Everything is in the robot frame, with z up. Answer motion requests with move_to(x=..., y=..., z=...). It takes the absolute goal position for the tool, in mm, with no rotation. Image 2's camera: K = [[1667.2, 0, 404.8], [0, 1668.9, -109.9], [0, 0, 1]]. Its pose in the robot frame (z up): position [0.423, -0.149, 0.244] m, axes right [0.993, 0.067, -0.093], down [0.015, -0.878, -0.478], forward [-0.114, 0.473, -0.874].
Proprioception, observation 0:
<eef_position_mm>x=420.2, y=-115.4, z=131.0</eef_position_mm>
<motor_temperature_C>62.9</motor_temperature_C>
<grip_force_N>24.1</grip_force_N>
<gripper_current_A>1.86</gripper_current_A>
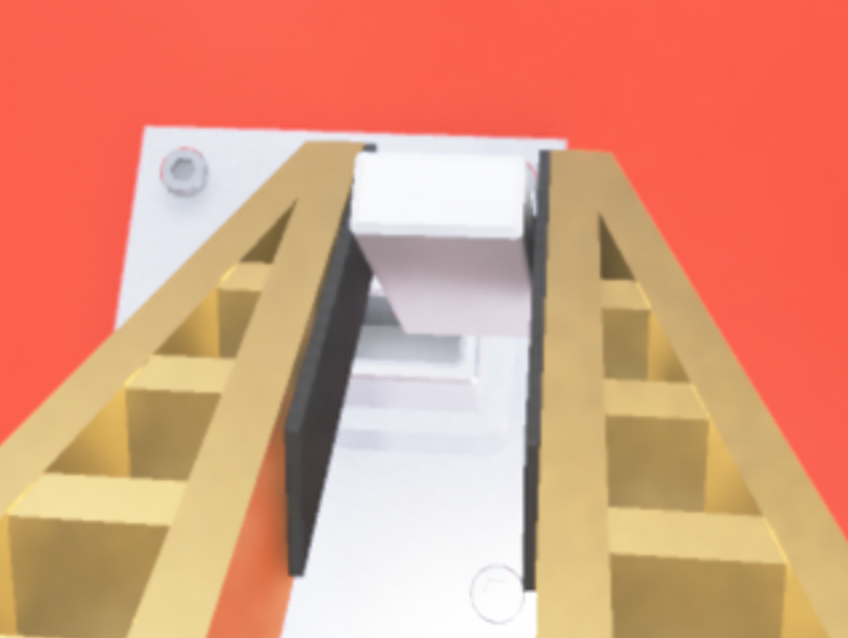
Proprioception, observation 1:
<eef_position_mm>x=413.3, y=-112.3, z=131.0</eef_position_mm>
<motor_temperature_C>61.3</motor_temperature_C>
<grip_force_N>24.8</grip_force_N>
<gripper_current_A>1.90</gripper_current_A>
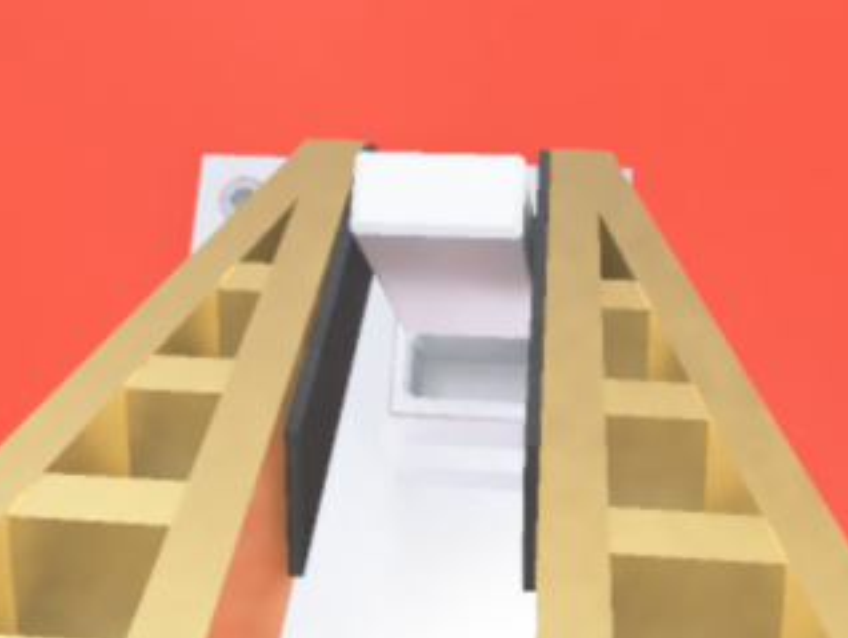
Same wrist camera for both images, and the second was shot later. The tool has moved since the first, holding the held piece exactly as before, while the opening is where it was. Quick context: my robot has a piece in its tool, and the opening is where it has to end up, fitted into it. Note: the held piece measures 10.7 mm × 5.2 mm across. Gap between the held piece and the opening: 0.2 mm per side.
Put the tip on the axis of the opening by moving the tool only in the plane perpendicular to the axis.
move_to(x=412.2, y=-112.8, z=131.0)

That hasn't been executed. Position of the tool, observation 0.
x=420.2, y=-115.4, z=131.0
